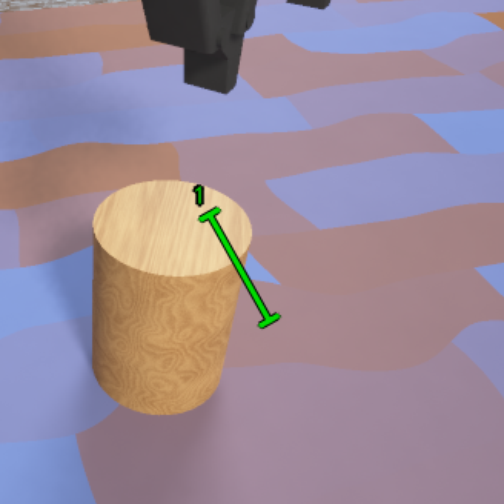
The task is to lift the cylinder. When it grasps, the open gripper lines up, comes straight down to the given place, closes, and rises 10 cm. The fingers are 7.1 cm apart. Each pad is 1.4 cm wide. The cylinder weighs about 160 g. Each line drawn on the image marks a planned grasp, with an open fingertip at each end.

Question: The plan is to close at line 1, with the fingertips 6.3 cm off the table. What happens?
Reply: It slips out as the fingers close.
